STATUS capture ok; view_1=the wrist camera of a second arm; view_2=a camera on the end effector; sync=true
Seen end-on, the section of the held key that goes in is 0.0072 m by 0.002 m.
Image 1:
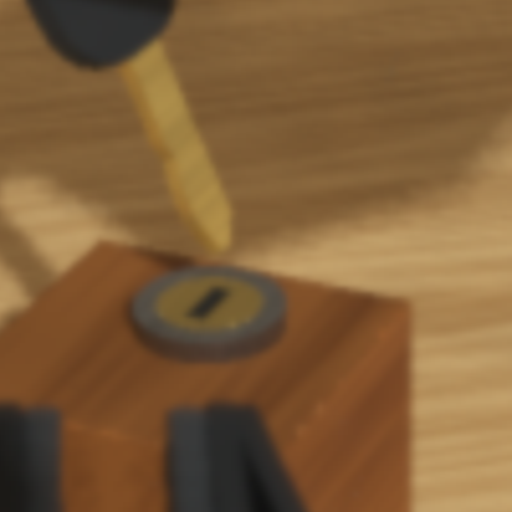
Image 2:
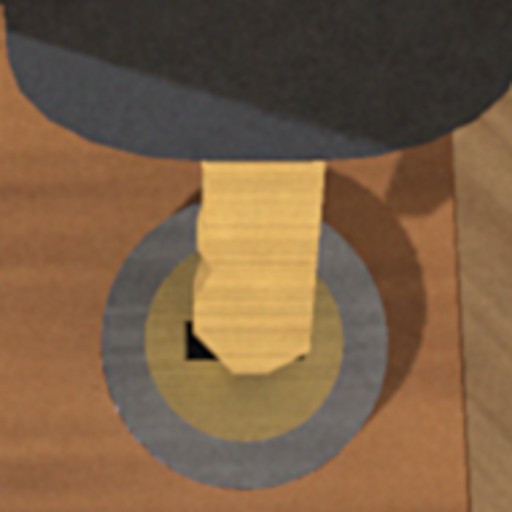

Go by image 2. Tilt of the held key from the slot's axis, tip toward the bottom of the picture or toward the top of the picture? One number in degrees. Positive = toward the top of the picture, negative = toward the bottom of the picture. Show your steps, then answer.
Tip at (249, 359)
30 mm back along its center line: (261, 108)
If it were straight, that would be at (272, 307)
The difference has a component of 205.0 px toward the top of the picture
At about 18.54 px/mm, that's 205.0 / 18.54 = 11.1 mm
Its tail end leans asin(11.1 / 30) = 22° that way, so its tip points toward the bottom of the picture
Answer: -22
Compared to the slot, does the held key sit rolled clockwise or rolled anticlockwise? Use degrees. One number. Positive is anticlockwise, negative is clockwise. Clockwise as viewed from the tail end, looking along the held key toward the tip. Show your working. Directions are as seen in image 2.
Across its tip, its midline runs from (232, 358) to (266, 359)
Matched to the slot, that would run from (232, 359) to (266, 358)
So it's rolled about 1° clockwise
Answer: -1
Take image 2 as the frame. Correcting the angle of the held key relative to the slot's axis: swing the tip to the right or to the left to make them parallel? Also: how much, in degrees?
Left, 1°
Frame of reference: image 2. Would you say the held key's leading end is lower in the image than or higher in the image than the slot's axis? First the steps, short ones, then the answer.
Tip at (249, 359), slot at (244, 339)
Gap along the axis ≈ 8.1 mm
Pushed straight in, it lands at (244, 370)
Its miss has a component of 30.1 px toward the bottom of the picture
Scale that way ≈ 15.24 px/mm
Offset = 30.1 / 15.24 = 2.0 mm
Answer: Lower
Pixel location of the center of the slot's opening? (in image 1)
(209, 303)
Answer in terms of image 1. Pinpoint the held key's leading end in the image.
(220, 248)
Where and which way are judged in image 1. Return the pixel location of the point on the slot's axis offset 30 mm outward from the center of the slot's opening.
(197, 82)
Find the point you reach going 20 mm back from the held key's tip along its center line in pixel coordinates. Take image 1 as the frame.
(158, 101)
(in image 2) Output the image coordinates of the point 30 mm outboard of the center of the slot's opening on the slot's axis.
(264, 287)
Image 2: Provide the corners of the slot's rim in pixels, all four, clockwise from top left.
(183, 320), (303, 318), (304, 359), (184, 361)
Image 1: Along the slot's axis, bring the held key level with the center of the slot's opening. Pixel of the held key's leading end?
(223, 306)
